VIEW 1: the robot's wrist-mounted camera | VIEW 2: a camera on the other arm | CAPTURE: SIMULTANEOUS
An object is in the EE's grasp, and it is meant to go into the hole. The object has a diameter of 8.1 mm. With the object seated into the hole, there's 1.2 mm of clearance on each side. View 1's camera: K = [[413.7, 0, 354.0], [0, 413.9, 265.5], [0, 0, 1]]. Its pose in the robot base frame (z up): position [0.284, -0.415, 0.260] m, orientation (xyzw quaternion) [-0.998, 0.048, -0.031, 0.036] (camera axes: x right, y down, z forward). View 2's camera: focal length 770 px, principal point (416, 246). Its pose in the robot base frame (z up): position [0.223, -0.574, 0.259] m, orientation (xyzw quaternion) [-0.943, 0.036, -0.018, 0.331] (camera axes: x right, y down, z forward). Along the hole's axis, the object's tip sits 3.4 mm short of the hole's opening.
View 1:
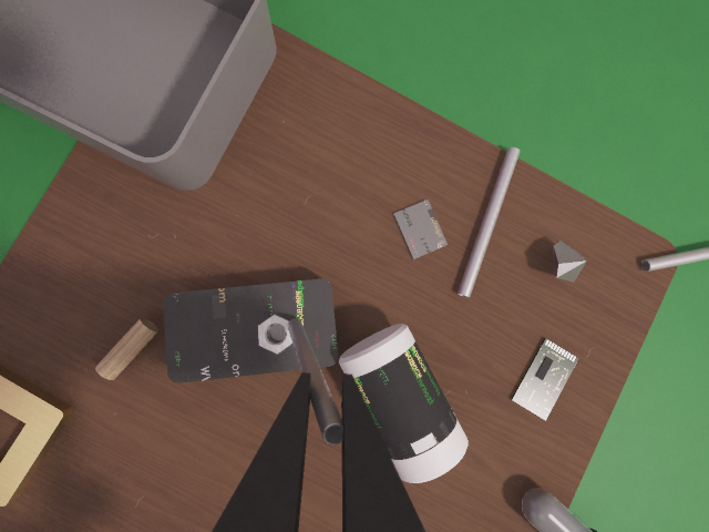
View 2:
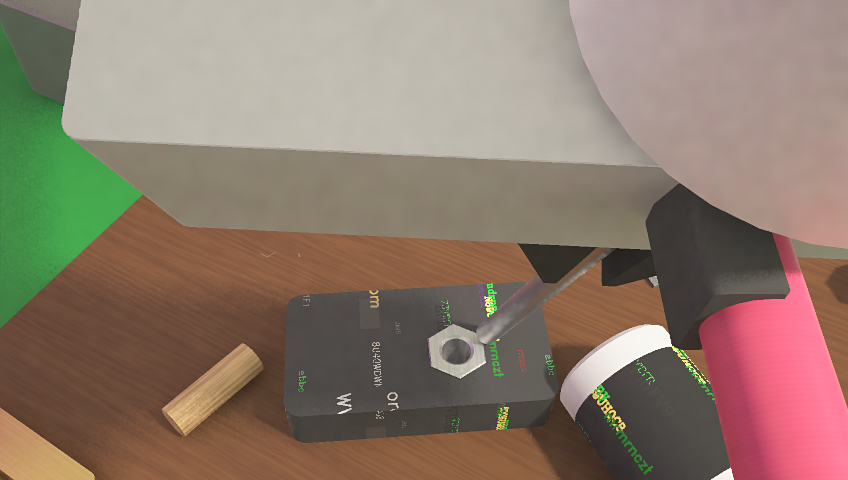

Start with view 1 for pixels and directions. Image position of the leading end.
(294, 325)
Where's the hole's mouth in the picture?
(275, 334)
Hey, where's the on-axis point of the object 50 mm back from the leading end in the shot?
(309, 365)
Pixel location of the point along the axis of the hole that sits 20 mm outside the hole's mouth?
(270, 337)
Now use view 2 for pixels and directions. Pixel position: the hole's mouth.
(456, 349)
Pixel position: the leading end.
(487, 333)
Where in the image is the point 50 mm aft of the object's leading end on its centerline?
(537, 291)
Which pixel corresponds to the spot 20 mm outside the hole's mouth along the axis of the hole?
(459, 318)
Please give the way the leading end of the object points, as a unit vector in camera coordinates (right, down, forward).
[-0.22, 0.35, 0.91]
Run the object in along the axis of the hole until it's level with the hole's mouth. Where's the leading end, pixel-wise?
(486, 338)
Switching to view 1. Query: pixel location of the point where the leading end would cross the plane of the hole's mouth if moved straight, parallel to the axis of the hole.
(295, 325)
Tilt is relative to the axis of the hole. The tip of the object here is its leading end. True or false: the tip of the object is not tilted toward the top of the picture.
False
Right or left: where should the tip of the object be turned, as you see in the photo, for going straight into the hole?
right
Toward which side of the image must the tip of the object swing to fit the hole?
Right
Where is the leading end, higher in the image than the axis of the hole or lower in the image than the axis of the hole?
higher
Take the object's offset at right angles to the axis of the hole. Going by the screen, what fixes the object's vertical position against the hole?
Bring it lower
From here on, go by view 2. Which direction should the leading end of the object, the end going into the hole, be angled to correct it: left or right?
right
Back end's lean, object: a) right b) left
a
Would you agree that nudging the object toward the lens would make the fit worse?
No
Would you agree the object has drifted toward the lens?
No
